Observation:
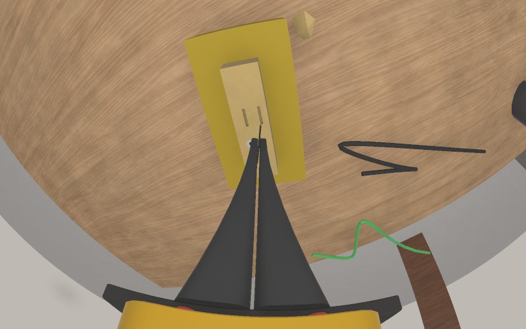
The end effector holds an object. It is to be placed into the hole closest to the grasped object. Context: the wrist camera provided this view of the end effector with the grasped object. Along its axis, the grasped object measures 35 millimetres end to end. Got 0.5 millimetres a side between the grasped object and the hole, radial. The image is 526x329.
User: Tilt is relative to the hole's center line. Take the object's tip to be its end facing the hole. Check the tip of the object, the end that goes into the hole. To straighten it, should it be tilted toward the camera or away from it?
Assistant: Toward the camera
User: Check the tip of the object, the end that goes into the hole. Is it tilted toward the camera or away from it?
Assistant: Away from it
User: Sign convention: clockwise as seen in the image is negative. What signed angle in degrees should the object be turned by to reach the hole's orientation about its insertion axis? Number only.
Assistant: 15
